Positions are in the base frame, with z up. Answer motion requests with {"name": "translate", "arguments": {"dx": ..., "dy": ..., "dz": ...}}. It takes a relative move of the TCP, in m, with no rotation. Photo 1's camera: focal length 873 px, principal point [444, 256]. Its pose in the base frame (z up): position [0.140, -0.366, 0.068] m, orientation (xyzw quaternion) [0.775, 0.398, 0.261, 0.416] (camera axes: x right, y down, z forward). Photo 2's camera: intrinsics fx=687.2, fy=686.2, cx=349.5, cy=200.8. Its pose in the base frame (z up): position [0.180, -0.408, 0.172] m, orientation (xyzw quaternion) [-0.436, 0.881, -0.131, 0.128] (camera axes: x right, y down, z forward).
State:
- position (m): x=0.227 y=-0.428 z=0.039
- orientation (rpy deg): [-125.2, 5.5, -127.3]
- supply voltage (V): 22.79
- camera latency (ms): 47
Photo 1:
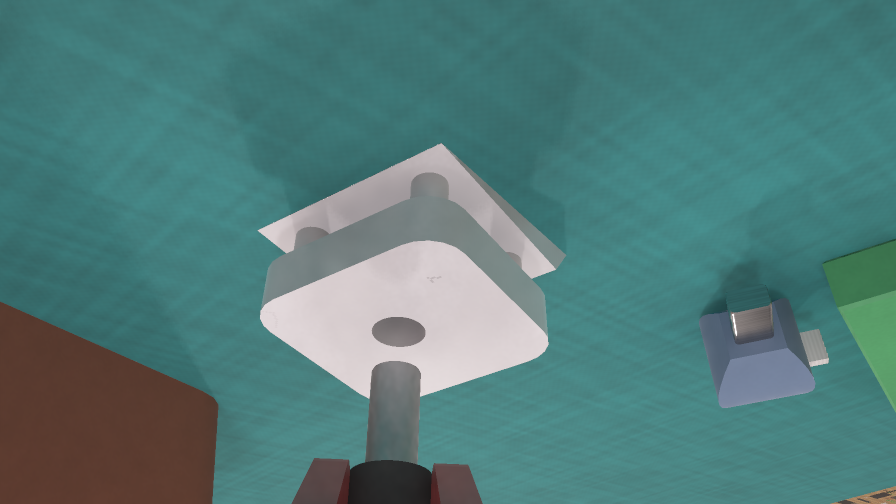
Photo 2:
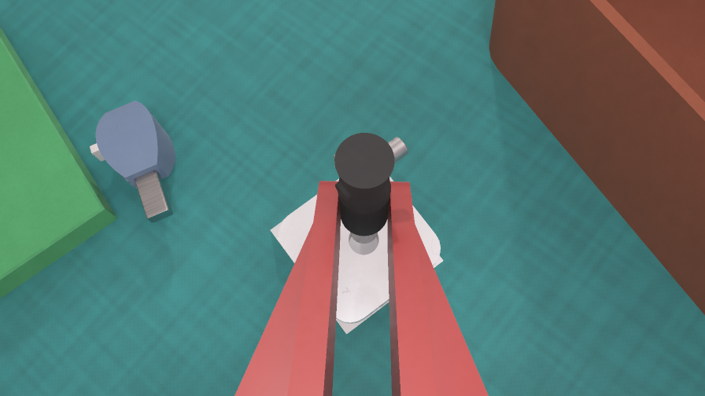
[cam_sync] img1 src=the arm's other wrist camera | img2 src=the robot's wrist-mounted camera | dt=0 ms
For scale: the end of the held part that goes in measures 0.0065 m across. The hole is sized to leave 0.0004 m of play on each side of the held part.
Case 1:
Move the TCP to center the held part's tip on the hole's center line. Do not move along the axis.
{"name": "translate", "arguments": {"dx": -0.001, "dy": 0.001, "dz": 0.000}}
